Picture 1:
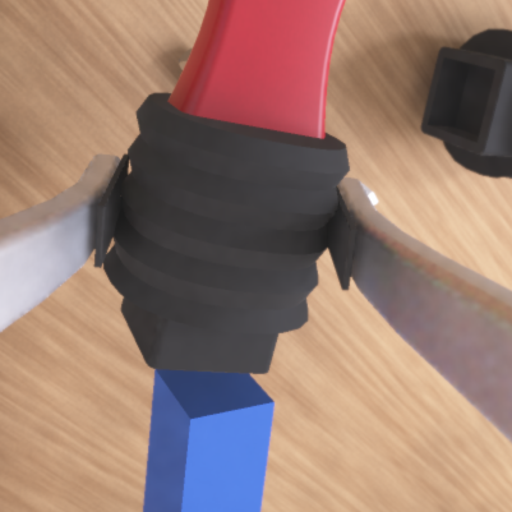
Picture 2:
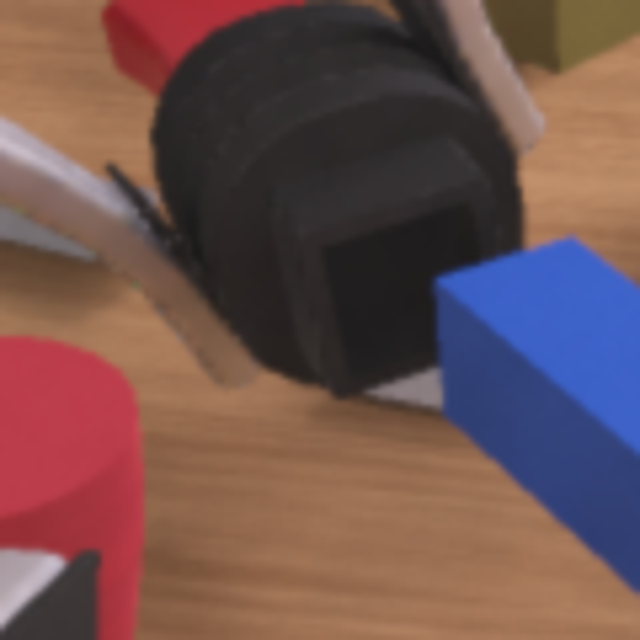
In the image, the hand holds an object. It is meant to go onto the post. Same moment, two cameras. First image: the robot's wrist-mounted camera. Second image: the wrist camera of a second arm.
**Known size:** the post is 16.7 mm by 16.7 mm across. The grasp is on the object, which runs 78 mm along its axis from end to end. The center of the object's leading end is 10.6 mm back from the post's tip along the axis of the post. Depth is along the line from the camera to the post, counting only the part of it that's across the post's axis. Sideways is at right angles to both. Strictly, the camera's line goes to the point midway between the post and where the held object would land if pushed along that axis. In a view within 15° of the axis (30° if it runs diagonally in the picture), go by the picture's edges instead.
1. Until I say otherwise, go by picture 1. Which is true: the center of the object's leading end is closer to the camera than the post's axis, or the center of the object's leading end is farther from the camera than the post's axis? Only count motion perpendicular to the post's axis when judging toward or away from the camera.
Closer
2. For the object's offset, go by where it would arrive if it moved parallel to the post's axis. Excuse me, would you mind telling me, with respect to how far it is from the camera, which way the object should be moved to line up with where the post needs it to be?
Farther from the camera
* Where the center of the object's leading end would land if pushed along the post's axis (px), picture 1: (186, 393)
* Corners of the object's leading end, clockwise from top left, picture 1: (118, 308), (227, 316), (271, 375), (147, 369)
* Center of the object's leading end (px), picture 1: (191, 340)
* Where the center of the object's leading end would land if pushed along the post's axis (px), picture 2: (459, 333)
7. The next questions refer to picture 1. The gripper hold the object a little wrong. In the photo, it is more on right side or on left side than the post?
Left side
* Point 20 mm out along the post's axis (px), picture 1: (223, 285)
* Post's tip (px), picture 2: (507, 325)
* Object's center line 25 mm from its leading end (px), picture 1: (224, 207)
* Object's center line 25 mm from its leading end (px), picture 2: (334, 189)
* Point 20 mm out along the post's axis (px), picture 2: (415, 247)
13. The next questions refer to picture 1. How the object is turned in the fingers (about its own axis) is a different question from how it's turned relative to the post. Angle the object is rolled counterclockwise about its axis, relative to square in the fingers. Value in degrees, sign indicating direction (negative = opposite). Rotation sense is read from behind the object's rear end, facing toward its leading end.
+20
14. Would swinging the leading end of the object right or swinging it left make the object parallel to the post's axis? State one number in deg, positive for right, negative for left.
+8
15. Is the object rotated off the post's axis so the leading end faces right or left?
Left
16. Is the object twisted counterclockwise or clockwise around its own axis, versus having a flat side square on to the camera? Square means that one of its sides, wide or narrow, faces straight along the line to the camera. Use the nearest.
Counterclockwise
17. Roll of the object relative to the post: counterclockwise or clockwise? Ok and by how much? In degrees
7° clockwise
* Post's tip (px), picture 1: (213, 385)
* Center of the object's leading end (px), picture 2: (409, 290)
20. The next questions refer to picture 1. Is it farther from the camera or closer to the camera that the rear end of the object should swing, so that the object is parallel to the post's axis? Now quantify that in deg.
4° closer
